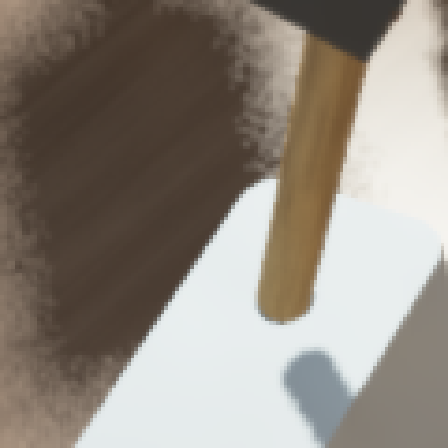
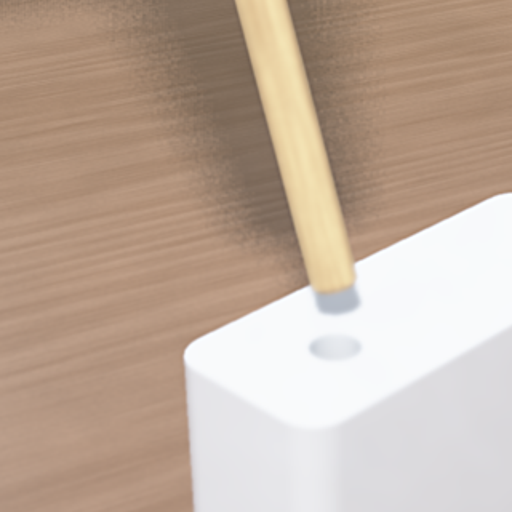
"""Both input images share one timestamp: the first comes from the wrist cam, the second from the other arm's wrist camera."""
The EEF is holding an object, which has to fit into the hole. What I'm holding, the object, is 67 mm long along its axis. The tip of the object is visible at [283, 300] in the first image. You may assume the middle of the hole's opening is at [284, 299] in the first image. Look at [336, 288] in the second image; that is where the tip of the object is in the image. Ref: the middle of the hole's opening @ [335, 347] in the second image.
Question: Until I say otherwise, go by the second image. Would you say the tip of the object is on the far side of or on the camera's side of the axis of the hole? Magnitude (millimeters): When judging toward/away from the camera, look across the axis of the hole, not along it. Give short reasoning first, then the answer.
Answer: The second image: lower end at [336, 288], hole at [335, 347]
The first image: lower end at [283, 300], hole at [284, 299]
Let g be the gap along the axis, d the offset away from the second image's camera, and s the offset to the right in the second image
s ≈ 0.2 mm
In the second image it looks 5.9 mm out along the axis: 0.85 g + 0.53 d = 5.9
In the first image it looks 0.0 mm out along the axis: 0.62 g - 0.79 d = 0.0
Solving: g = 4.7 mm, d = 3.7 mm
Answer: Far side, 3.7 mm
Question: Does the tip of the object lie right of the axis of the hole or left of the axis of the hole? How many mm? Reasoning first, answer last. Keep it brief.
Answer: Lower end at [336, 288], hole at [335, 347]
Gap along the axis ≈ 4.7 mm
Pushed straight in, it lands at [336, 328]
Its miss has a component of 1.9 px right
Scale that way ≈ 9.91 px/mm
Offset = 1.9 / 9.91 = 0.2 mm
Answer: Right, 0.2 mm
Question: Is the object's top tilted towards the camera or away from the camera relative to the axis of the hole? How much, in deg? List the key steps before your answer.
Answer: If it were straight, the object would be seen about 60° from end-on
It's seen about 77° from end-on
Its top leans 77 - 60 = 17° away from the camera, so its lower end points towards the camera
Answer: Away, 17 deg
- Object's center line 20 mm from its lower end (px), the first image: [305, 195]
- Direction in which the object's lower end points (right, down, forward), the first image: [0.04, 0.51, 0.86]
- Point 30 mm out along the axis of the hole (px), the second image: [331, 71]
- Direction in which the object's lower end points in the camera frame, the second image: [0.22, 0.95, 0.23]
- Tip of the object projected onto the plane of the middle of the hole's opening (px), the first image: [294, 330]
